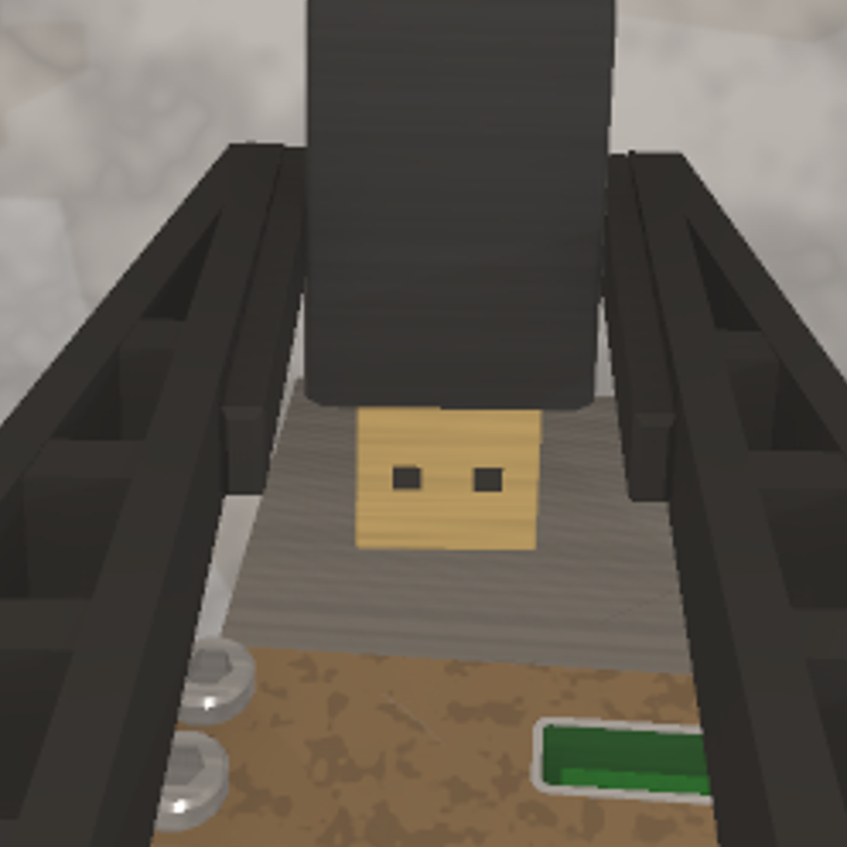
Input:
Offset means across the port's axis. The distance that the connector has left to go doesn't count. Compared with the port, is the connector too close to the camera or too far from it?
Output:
Too far

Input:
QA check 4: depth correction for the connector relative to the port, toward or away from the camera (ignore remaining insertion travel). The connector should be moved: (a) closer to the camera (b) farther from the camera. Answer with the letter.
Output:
a

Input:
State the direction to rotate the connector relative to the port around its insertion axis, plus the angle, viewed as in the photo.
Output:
clockwise, 4.0°

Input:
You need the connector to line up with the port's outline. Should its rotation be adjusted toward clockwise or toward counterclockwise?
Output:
It should be adjusted toward clockwise.

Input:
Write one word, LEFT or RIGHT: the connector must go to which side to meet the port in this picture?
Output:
RIGHT

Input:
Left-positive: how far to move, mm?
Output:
-13.4 mm
